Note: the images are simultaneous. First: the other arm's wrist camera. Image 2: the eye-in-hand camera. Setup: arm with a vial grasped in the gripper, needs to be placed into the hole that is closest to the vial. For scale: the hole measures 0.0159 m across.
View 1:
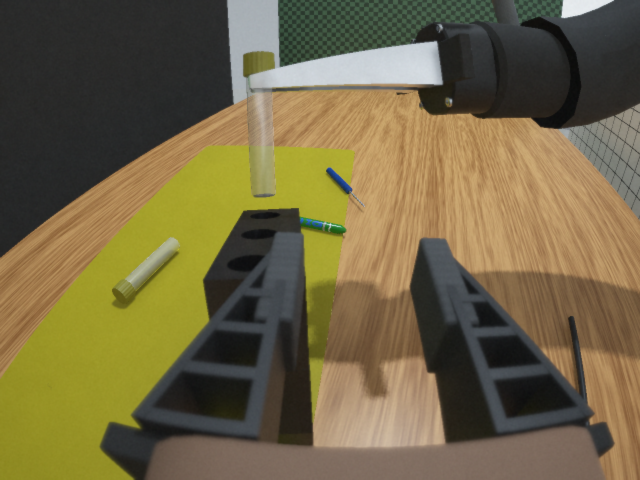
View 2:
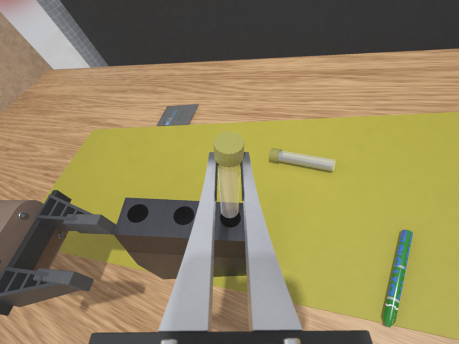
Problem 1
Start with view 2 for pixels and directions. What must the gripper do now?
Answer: It's lined up and straight, so guide it straight in.
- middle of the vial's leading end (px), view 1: (263, 195)
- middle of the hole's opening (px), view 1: (265, 215)
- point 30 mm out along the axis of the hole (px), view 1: (262, 157)
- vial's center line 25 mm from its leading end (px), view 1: (261, 146)
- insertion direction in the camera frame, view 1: [0.02, 0.96, 0.29]
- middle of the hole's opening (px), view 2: (230, 217)
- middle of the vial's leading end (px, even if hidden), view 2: (229, 210)
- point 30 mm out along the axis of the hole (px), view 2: (230, 196)
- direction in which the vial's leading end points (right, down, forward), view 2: [0.00, 0.60, 0.80]
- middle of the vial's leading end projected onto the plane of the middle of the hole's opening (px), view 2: (229, 217)
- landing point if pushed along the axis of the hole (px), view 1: (264, 215)
